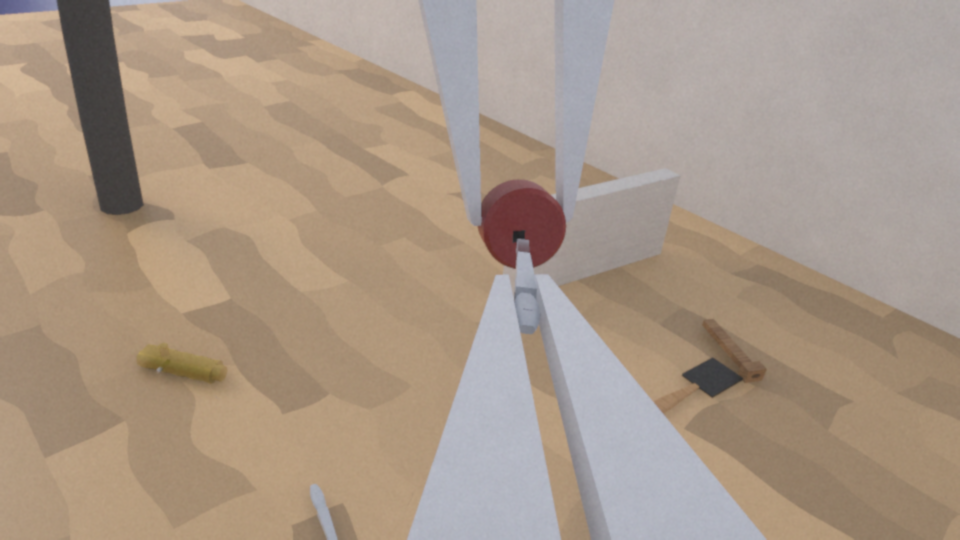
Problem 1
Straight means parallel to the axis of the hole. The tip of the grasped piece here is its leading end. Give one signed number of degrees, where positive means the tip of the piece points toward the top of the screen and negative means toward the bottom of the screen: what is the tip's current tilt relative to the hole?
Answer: 2.1
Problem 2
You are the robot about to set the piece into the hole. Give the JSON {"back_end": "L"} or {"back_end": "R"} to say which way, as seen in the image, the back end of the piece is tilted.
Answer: {"back_end": "L"}
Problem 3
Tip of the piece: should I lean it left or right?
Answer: Left.
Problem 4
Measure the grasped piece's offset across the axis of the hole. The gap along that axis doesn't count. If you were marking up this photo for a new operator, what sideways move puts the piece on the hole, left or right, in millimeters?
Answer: Right, 1 mm
